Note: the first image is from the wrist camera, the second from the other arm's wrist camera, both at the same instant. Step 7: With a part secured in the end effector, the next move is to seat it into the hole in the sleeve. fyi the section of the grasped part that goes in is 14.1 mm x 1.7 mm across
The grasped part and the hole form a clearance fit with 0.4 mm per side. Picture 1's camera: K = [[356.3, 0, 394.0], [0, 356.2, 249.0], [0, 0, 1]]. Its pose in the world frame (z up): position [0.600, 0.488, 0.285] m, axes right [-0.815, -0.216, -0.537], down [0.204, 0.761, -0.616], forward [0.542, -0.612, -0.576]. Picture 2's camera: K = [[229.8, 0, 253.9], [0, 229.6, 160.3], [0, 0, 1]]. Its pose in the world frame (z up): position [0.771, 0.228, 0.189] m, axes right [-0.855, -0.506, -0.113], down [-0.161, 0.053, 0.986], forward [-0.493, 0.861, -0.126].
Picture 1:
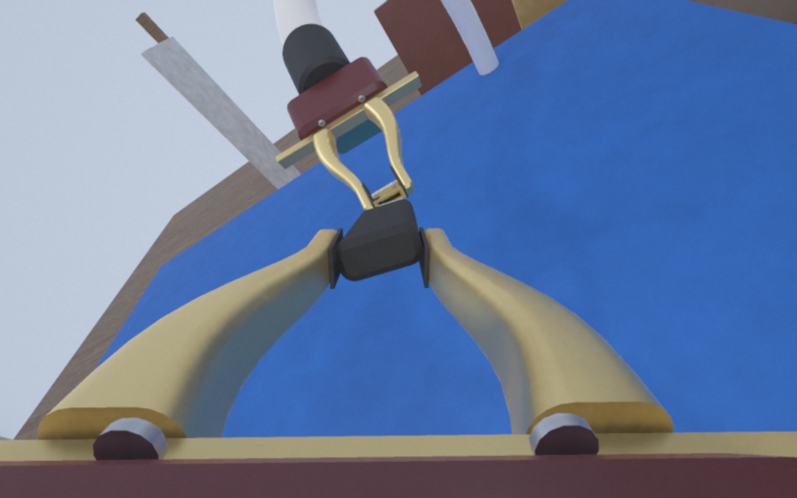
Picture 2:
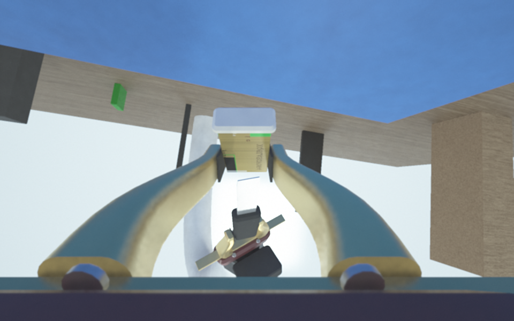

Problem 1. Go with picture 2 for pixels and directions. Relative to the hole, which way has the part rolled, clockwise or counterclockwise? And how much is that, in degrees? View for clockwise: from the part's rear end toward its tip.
12° clockwise
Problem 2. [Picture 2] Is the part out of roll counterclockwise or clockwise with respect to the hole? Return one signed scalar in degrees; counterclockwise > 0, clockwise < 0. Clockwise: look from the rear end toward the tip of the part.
-12
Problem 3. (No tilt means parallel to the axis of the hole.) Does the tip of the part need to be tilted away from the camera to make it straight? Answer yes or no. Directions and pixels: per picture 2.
no
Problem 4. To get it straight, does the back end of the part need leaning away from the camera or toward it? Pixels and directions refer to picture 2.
Away from the camera
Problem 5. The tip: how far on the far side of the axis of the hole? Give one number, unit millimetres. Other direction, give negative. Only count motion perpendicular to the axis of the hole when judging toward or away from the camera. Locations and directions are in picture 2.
-0.5
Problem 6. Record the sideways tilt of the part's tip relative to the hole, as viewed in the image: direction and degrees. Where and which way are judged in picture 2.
Right, 3°
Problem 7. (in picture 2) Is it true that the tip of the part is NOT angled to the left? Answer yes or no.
yes
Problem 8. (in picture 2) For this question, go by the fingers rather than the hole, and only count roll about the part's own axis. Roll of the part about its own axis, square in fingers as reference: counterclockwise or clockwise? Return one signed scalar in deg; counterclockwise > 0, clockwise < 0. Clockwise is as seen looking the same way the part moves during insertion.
17
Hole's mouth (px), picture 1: (390, 199)
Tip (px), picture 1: (391, 202)
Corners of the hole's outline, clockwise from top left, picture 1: (378, 204), (399, 192), (401, 195), (380, 207)
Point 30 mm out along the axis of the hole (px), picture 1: (392, 207)
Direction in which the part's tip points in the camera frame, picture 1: [0.02, -0.25, 0.97]
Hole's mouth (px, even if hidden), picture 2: (247, 165)
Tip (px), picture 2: (248, 178)
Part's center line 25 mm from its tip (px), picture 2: (247, 196)
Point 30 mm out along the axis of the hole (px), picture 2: (248, 188)
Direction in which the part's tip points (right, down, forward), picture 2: [0.05, -0.53, -0.85]
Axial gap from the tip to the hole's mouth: 14.9 mm
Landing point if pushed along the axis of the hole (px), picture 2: (248, 166)
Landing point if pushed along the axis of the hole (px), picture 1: (390, 198)
